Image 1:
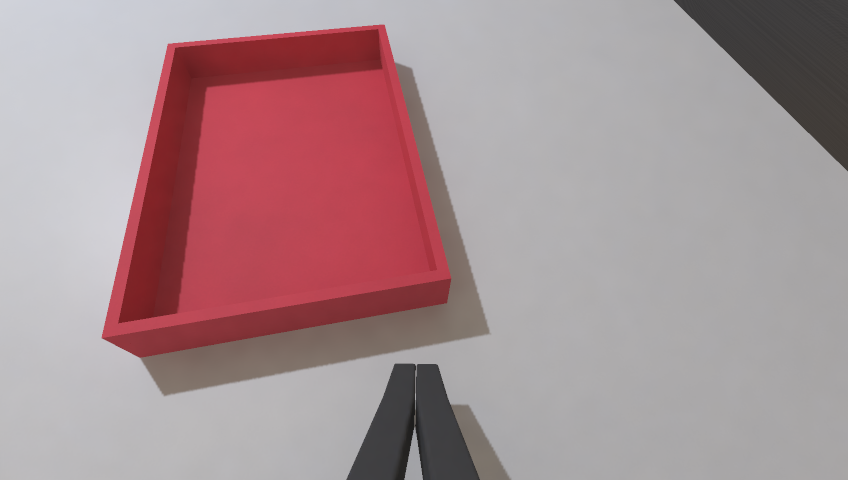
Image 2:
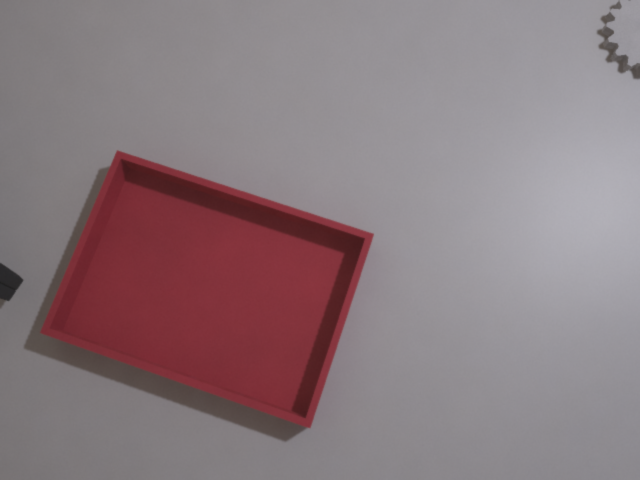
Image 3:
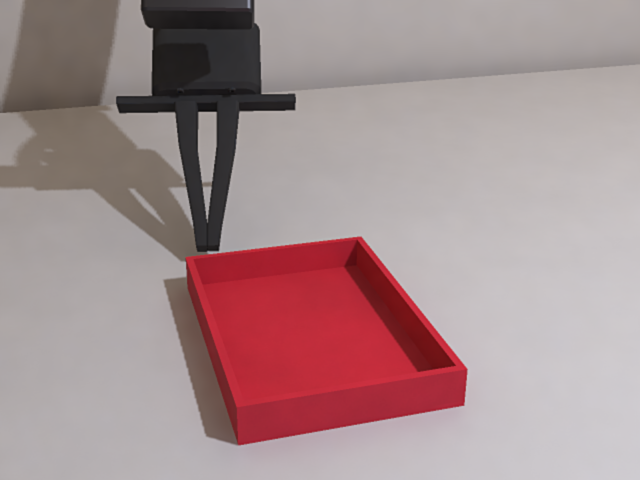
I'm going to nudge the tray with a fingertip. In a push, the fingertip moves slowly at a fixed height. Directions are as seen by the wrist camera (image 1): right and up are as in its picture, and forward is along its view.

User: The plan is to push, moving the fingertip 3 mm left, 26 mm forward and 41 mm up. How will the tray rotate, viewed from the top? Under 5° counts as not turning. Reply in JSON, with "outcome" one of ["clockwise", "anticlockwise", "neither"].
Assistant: {"outcome": "anticlockwise"}

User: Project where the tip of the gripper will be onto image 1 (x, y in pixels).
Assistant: (409, 248)

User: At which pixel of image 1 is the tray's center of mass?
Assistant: (290, 162)
